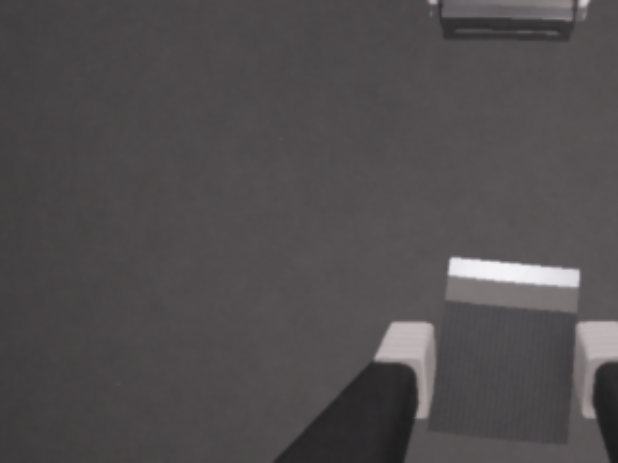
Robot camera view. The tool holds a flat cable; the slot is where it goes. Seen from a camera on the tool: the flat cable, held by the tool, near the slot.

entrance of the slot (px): (507, 29)
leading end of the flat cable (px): (515, 265)
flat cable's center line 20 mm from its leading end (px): (506, 351)
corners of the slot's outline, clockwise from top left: (455, 26), (559, 28), (558, 33), (455, 30)
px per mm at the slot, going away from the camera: 2.4
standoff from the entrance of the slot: 69.6 mm
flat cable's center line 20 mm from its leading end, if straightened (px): (513, 352)
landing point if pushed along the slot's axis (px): (517, 41)

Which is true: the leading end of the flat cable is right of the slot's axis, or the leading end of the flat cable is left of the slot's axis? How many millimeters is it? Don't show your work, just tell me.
3.2 mm right

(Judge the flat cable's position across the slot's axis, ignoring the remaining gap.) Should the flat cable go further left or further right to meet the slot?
left

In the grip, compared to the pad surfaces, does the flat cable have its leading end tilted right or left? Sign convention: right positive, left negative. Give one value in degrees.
6

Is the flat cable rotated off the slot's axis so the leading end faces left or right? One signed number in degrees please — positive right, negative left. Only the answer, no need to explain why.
4

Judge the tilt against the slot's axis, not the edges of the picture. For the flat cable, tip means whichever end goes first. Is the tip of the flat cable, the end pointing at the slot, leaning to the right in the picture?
Yes

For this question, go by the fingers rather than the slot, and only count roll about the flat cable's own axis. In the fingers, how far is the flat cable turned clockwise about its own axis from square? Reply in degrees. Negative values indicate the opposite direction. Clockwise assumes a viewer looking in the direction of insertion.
0

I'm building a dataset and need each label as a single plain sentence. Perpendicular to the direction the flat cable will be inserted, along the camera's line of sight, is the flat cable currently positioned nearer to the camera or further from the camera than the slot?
It is positioned further from the camera.
